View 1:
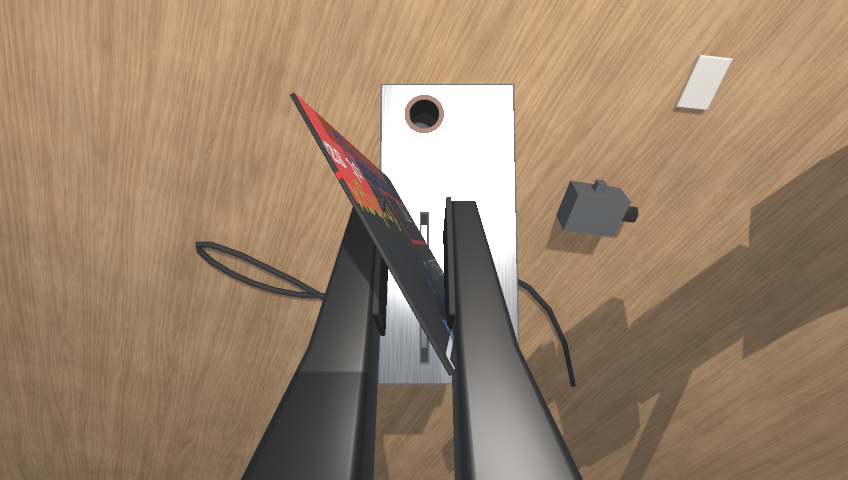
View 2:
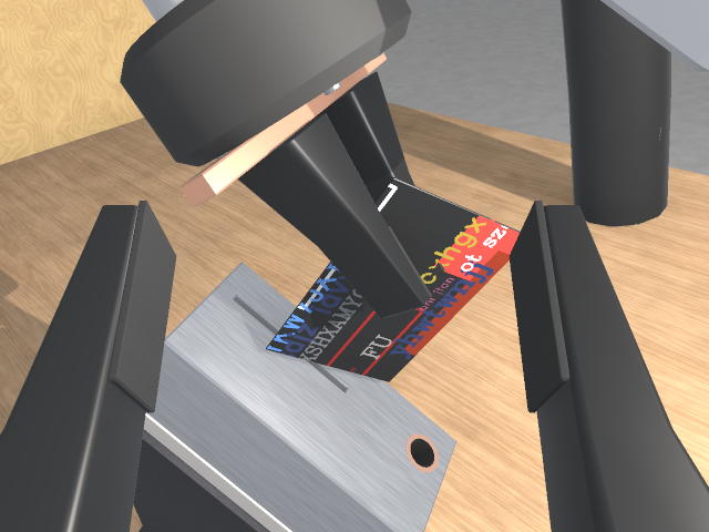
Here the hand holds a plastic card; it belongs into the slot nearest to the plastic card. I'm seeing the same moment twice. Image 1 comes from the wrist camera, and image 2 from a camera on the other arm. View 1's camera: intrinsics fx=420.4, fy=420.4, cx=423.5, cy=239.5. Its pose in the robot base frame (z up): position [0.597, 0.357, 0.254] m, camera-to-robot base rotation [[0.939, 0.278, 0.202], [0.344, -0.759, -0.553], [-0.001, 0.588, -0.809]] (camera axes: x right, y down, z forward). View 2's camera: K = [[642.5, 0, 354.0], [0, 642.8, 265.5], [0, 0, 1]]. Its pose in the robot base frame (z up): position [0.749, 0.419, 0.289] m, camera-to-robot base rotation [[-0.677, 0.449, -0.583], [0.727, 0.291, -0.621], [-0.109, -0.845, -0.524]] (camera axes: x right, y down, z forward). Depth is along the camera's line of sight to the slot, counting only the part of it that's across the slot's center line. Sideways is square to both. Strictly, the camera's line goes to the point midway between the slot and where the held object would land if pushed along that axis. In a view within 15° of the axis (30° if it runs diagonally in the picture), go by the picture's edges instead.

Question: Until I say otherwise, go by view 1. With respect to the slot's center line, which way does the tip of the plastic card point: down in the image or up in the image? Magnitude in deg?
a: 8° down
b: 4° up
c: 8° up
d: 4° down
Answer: b
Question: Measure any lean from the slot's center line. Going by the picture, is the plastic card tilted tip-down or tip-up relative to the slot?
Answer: tip-up
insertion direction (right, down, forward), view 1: [0.00, 0.09, 1.00]
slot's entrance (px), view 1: (424, 286)
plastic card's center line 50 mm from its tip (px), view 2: (402, 283)
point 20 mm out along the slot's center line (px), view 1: (424, 288)
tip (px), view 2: (330, 366)
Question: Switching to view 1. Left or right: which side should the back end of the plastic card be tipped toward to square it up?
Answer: Right
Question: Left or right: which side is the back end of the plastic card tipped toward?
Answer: Left
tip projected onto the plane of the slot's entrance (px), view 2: (324, 371)
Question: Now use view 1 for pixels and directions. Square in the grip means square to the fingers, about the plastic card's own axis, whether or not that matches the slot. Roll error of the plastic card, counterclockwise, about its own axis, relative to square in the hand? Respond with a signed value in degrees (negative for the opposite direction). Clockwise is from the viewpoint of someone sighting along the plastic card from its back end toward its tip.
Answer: 30
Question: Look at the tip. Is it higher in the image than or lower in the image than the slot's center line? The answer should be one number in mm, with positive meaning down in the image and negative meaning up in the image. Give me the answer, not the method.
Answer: -16.8
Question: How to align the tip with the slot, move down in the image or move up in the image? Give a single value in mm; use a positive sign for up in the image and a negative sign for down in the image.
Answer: -16.8
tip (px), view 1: (424, 241)
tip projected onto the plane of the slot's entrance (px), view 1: (424, 242)
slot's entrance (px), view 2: (291, 343)
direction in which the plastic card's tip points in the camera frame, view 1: [0.11, 0.02, 0.99]
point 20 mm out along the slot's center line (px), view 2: (316, 317)
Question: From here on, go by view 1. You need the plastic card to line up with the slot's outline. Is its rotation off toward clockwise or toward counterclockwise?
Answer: It's off toward counterclockwise.
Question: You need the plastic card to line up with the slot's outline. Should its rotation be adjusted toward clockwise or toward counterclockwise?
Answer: It should be adjusted toward clockwise.
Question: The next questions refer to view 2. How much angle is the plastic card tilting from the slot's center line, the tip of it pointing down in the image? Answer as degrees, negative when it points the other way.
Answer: 5
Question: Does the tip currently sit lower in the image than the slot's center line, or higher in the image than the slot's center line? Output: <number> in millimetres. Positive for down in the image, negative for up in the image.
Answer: 16.7
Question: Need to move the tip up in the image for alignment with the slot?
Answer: yes
